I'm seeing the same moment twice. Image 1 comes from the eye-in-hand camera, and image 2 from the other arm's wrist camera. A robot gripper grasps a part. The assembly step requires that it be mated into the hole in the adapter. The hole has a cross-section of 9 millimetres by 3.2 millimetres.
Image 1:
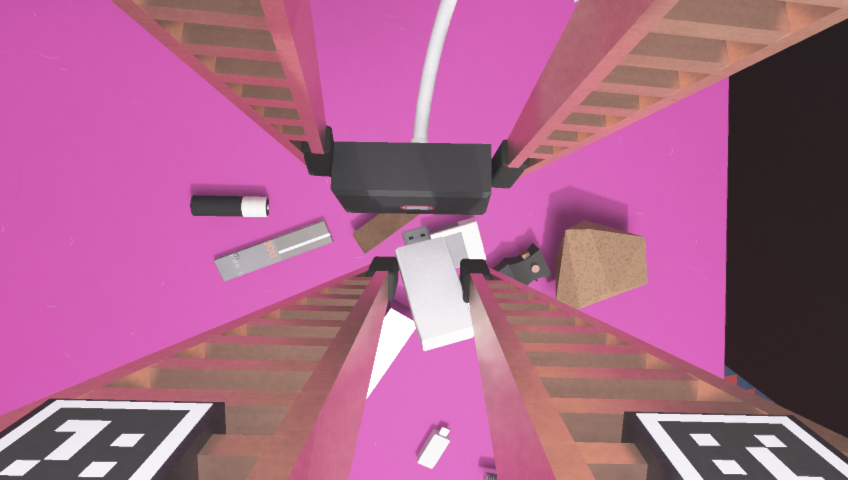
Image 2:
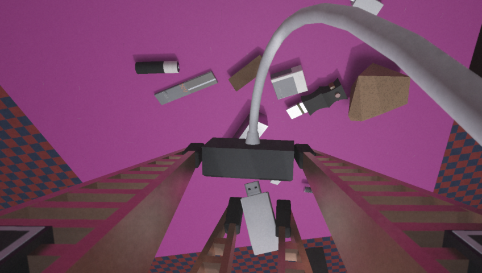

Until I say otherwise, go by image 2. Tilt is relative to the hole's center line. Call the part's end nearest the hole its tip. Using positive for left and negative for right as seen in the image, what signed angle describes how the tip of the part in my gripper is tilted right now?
14°

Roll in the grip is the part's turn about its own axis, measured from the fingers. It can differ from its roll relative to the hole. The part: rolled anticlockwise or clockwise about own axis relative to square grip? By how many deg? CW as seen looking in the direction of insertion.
Hard to tell from this view: probably between 3 degrees clockwise and 28 degrees anticlockwise. A closer look or another angle would help.

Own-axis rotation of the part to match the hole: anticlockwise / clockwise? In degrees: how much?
Can't tell exactly from this view: somewhere between 15 degrees clockwise and 16 degrees anticlockwise. I'd look again from closer, or from another side.

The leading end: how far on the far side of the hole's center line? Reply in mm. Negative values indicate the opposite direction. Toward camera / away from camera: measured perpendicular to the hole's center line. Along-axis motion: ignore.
1.2

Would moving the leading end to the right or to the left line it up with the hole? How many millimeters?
right, 0.6 mm

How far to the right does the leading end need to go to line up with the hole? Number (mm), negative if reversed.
0.6

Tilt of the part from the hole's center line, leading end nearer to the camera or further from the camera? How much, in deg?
further, 23 degrees

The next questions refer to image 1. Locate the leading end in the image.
(414,230)

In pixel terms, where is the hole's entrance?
(417,207)

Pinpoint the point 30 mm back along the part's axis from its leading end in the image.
(441,316)

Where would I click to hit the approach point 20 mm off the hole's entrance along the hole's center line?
(415,272)

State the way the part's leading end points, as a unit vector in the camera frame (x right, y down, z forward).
[-0.27, -0.80, 0.54]

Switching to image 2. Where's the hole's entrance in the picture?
(252,171)

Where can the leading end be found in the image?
(251,182)

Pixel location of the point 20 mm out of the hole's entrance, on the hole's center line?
(252,205)

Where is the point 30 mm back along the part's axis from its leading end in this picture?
(265,237)

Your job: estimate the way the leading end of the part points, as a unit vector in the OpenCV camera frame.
[-0.24, -0.95, 0.18]

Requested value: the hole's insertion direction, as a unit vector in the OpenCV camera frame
[0.01, -0.98, -0.21]

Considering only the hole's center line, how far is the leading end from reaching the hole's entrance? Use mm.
6.8 mm

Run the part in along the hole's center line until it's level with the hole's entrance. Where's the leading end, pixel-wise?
(251,170)

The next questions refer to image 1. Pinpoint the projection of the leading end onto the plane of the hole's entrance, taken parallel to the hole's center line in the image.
(415,208)

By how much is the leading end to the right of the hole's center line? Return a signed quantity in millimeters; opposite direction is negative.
-0.6

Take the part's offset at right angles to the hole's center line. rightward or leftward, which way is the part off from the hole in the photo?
leftward
